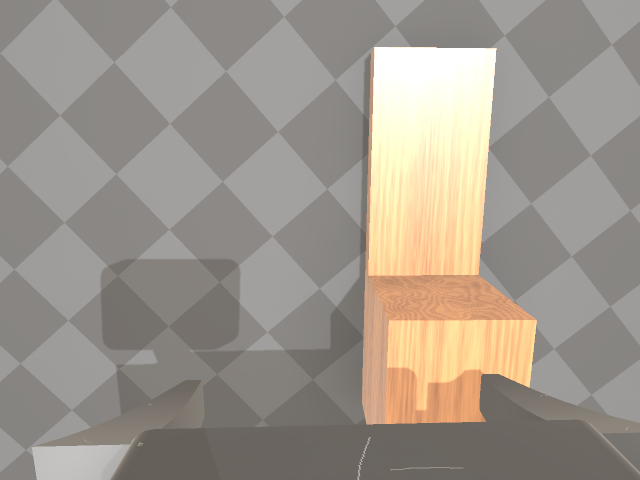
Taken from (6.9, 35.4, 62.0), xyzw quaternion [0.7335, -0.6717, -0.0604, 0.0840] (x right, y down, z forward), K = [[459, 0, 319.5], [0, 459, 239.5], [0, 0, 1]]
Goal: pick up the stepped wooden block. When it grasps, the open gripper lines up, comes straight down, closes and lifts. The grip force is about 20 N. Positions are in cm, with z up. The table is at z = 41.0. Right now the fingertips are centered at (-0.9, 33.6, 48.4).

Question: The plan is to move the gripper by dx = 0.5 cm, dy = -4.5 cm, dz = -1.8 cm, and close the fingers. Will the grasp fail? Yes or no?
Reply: No
